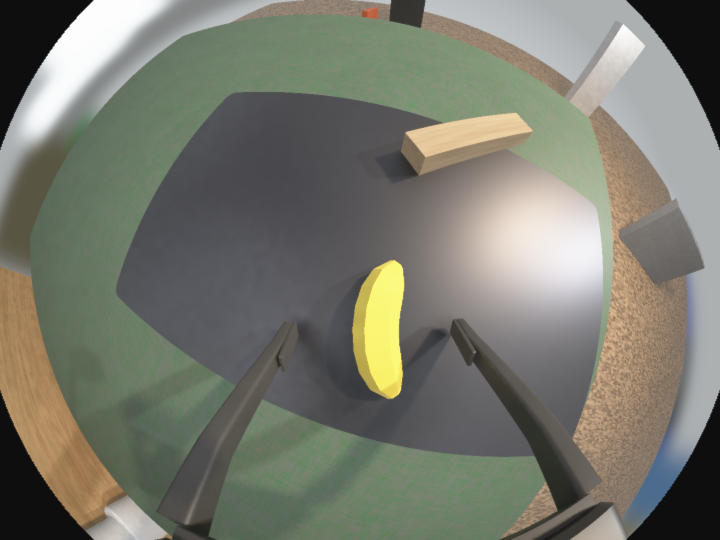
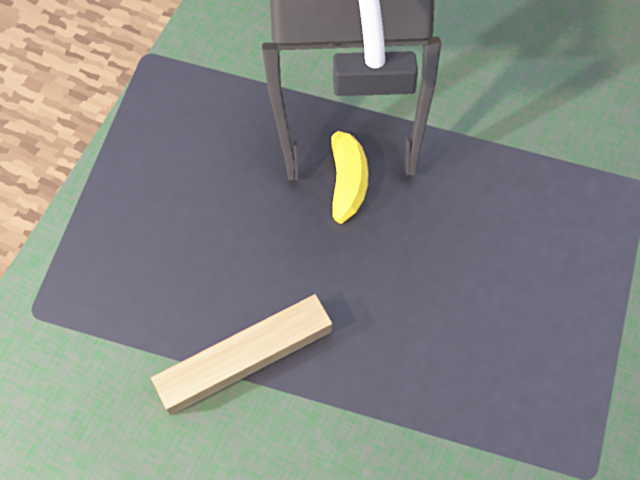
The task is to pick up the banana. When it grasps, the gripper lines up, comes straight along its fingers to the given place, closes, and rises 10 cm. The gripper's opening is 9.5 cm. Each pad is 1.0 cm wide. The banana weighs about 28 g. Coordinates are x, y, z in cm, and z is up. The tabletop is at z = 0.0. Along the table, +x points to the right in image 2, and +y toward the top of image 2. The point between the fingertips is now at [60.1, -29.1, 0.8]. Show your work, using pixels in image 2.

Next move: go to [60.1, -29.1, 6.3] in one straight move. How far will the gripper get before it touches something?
Path of the gripper's tip: [351, 174] to [354, 143]
Height above the table: 0.8 cm to 6.3 cm
Nothing is in the way.
Answer: All the way
